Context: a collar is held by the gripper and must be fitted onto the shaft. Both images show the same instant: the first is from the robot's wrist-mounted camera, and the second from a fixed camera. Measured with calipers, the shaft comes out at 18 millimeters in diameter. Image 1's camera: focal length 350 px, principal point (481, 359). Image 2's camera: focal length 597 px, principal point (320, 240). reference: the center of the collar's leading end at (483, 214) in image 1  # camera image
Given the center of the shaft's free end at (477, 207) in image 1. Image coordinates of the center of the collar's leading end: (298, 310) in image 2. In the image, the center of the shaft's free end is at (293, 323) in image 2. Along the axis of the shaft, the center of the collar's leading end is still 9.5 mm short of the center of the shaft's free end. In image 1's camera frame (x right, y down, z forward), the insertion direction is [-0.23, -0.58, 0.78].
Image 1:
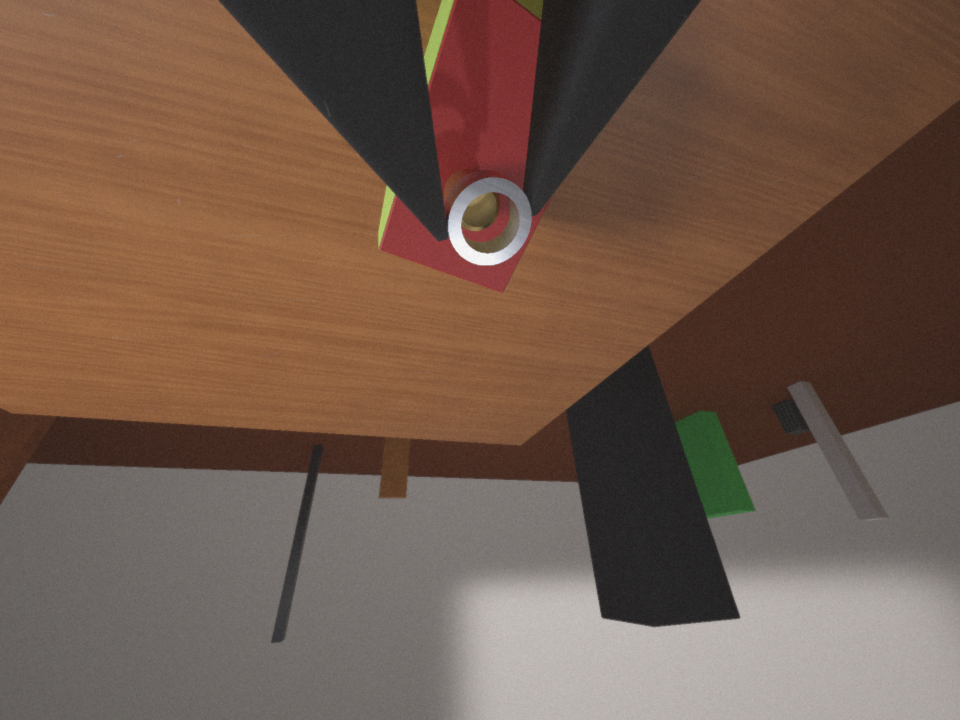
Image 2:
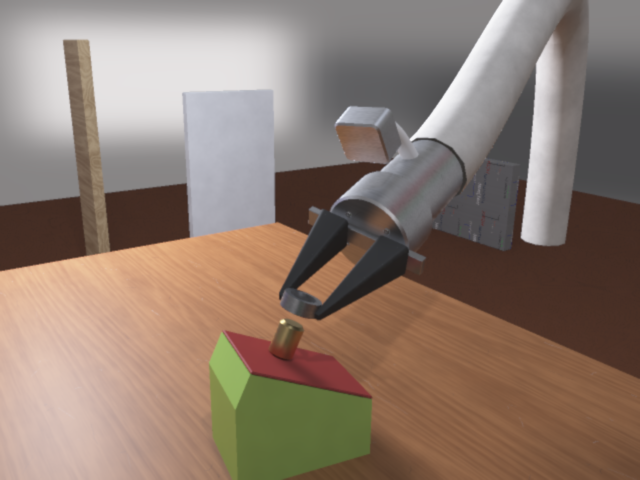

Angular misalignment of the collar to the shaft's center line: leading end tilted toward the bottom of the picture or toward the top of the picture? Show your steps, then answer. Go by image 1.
Leading end at (483, 214)
10 mm back along its center line: (490, 224)
If it were straight, that would be at (490, 222)
The difference has a component of 1.7 px toward the bottom of the picture
At about 3.26 px/mm, that's 1.7 / 3.26 = 0.5 mm
Its tail end leans asin(0.5 / 10) = 3° that way, so its leading end points toward the top of the picture
Answer: up
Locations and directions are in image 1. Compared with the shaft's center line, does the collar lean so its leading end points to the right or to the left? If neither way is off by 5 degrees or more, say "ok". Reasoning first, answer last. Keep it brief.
Leading end at (483, 214)
10 mm back along its center line: (490, 224)
If it were straight, that would be at (490, 222)
The difference has a component of 0.1 px to the right
At about 3.07 px/mm, that's 0.1 / 3.07 = 0.0 mm
Its tail end leans asin(0.0 / 10) = 0° that way
Answer: ok
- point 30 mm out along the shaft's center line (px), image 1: (500, 232)
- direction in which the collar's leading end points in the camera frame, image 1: [-0.23, -0.62, 0.75]
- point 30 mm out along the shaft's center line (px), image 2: (310, 283)
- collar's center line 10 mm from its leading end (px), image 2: (303, 297)
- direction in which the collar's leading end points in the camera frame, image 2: [-0.36, 0.92, 0.15]
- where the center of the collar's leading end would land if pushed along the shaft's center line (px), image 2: (292, 322)
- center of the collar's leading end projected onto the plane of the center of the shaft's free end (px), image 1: (476, 207)
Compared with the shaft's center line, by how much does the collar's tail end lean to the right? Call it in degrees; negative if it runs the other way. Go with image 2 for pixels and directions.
-1
